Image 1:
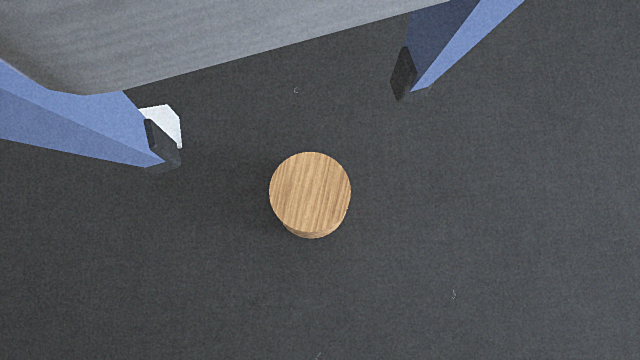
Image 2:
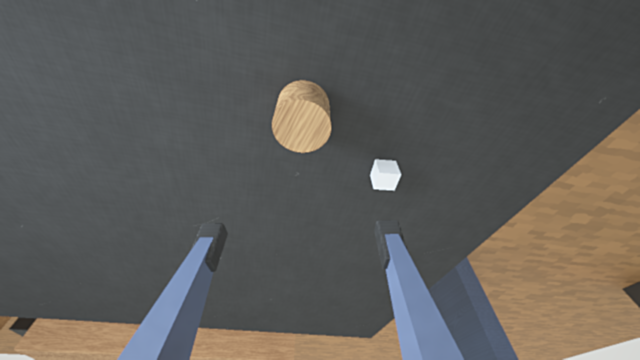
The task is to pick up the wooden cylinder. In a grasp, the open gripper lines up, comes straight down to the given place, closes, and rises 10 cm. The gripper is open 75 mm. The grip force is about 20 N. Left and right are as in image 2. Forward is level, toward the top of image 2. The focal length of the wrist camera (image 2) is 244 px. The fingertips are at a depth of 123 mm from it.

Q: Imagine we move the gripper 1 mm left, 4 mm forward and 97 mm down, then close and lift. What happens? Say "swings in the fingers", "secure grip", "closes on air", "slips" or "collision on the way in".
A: secure grip

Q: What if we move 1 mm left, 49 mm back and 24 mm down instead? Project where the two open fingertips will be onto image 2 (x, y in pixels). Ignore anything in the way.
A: (251, 243) and (357, 241)

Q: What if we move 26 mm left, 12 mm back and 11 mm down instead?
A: (190, 226) and (322, 224)

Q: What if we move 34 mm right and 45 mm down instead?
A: (299, 170) and (416, 168)

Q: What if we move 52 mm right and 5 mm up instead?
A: (328, 236) and (481, 233)
